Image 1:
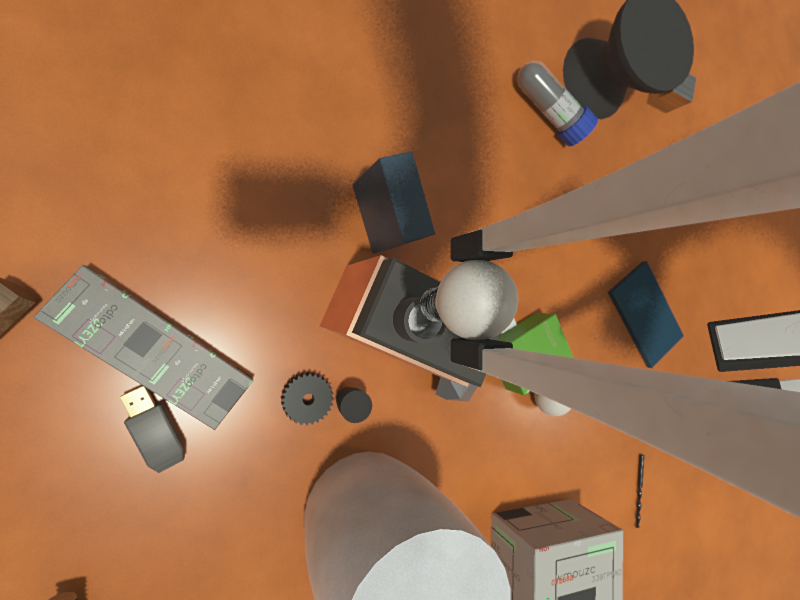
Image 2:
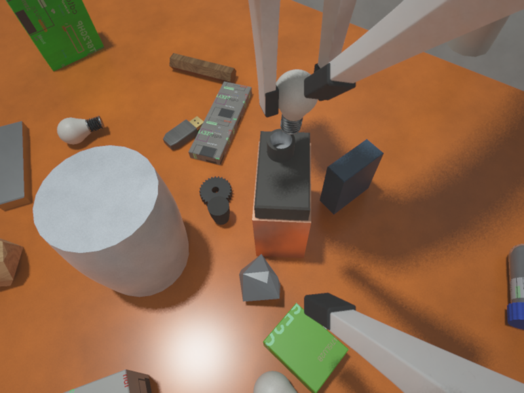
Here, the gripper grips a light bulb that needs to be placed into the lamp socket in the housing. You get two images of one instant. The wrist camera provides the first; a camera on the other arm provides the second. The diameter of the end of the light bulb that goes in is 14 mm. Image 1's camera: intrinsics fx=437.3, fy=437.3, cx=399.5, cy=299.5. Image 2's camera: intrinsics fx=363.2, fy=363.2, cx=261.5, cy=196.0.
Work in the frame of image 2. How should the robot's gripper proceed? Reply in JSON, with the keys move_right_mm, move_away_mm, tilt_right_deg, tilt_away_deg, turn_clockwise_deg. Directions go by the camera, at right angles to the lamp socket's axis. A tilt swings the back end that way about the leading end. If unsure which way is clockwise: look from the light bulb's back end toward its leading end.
{"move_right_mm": -6.0, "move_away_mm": -3.1, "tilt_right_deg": -4, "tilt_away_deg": 0, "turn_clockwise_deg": 0}
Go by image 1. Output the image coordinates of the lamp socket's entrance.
(425, 320)
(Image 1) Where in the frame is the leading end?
(435, 304)
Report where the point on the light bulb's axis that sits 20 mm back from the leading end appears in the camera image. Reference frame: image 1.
(460, 301)
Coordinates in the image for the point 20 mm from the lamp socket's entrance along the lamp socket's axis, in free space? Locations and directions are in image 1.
(447, 323)
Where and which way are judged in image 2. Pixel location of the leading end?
(290, 127)
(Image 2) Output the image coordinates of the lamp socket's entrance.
(280, 139)
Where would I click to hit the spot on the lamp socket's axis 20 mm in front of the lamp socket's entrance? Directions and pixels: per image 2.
(281, 119)
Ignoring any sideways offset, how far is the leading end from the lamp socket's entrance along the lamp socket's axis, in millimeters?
9.8 mm
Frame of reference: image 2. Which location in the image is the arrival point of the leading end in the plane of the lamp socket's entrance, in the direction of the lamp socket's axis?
(289, 136)
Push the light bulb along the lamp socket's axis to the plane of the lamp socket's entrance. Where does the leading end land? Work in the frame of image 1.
(425, 304)
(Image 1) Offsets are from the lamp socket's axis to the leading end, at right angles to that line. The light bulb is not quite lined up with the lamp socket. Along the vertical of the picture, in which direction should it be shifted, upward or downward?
Downward
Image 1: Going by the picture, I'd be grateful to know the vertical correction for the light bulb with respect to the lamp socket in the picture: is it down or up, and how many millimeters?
Down, 6.7 mm
